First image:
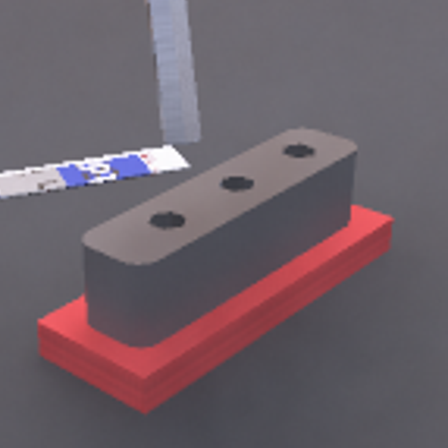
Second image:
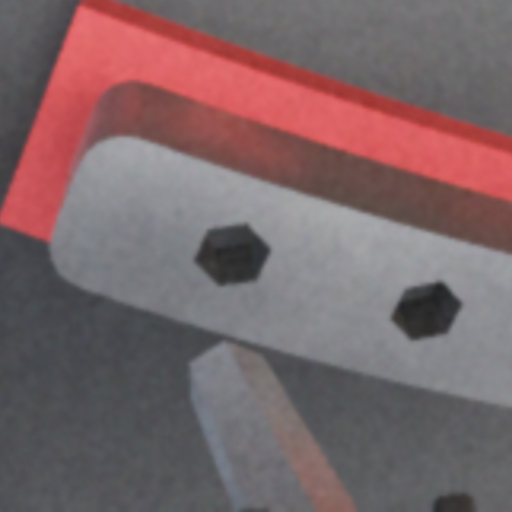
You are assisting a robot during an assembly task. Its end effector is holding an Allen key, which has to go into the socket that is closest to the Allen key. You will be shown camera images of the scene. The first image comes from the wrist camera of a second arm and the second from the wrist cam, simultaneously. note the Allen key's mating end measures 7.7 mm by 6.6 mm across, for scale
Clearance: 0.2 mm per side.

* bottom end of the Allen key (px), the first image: (182, 142)
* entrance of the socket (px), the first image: (167, 220)
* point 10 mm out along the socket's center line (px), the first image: (167, 175)
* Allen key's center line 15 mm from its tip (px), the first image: (173, 63)
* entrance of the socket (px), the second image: (232, 255)
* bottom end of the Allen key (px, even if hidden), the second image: (226, 376)
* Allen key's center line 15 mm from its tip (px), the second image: (260, 445)
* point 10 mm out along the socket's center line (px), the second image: (236, 301)
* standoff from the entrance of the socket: 18.0 mm
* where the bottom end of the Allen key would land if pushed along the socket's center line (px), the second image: (220, 285)
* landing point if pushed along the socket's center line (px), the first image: (182, 225)
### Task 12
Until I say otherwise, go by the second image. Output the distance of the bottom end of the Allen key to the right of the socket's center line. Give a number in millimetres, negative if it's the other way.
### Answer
-1.5
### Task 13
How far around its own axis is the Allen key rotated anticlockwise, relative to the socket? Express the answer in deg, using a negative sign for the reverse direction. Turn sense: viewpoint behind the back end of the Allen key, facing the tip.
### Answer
+23
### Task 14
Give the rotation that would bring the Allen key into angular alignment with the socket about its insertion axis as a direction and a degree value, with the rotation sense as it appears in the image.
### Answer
clockwise 23 deg
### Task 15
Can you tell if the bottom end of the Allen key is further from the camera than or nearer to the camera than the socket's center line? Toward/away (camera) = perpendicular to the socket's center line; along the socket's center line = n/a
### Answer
further
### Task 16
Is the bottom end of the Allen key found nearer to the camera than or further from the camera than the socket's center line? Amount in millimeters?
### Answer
further, 3.5 mm
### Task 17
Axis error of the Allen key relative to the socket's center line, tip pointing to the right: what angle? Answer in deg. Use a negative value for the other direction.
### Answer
-9
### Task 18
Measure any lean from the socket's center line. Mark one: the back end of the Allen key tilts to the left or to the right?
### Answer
right
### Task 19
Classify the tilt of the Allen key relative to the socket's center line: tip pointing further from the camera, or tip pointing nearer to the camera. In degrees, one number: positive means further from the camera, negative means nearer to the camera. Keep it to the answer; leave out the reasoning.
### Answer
+10
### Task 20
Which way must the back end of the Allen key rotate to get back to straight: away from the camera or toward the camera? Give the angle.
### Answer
Away from the camera, 10°
